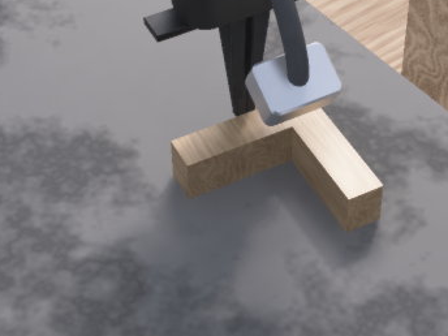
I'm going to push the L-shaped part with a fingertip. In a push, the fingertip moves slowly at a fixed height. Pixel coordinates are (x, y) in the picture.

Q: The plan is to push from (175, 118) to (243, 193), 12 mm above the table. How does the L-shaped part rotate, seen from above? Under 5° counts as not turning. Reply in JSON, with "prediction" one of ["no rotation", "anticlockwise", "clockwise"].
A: {"prediction": "anticlockwise"}
